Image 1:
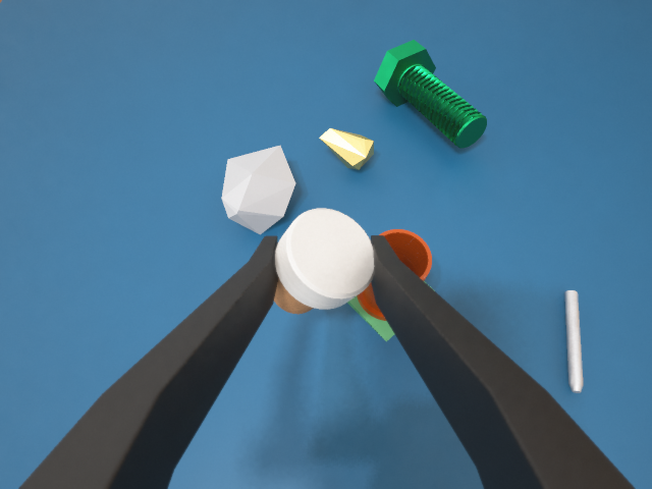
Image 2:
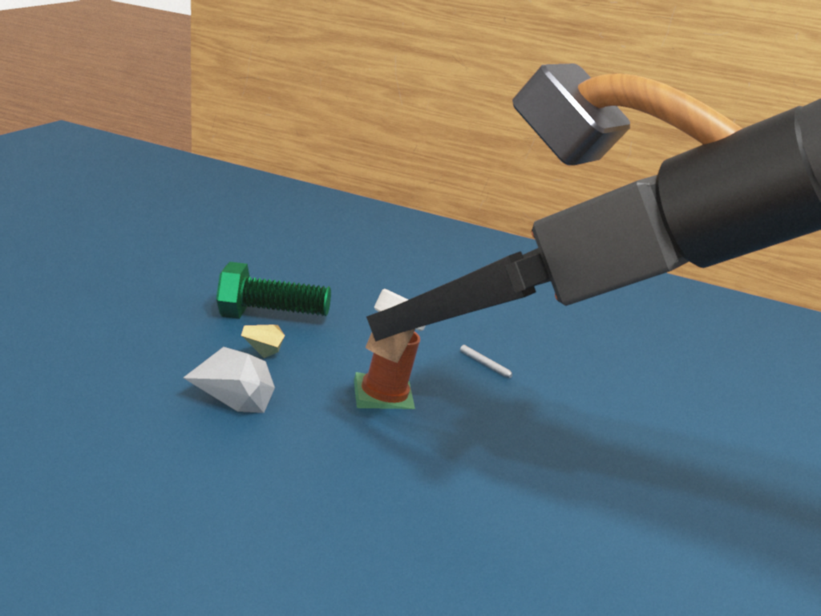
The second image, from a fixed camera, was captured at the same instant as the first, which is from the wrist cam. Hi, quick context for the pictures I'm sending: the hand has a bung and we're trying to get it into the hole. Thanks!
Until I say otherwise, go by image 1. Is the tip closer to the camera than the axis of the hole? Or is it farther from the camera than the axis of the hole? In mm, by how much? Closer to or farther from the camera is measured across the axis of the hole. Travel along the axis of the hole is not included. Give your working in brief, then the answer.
Image 1: tip at (295, 287), hole at (400, 257)
Image 2: tip at (381, 355), hole at (399, 334)
Let g be the gap along the axis, d the offset away from image 1's camera, and s the offset to the right in image 1
s ≈ -35.4 mm
In image 1 it looks -22.6 mm out along the axis: 0.44 g + 0.87 d + 0.23 s = -22.6
In image 2 it looks -12.7 mm out along the axis: 0.91 g + 0.25 d + 0.33 s = -12.7
Solving: g = 4.0 mm, d = -18.6 mm
Final answer: Closer, 18.6 mm
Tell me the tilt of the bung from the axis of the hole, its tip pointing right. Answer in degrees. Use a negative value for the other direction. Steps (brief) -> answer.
Tip at (295, 287)
30 mm back along its center line: (331, 252)
If it were straight, that would be at (288, 250)
The difference has a component of 42.6 px right
At about 3.52 px/mm, that's 42.6 / 3.52 = 12.1 mm
Its tail end leans asin(12.1 / 30) = 24° that way, so its tip points left
Final answer: -24
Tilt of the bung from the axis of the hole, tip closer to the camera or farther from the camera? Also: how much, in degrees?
Closer, 5°
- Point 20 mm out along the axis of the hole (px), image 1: (409, 231)
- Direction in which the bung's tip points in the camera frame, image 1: [-0.41, 0.42, 0.81]
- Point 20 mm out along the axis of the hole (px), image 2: (408, 302)
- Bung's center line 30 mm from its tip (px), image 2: (406, 302)
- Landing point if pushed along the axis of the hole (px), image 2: (379, 361)
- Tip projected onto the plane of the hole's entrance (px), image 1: (295, 291)
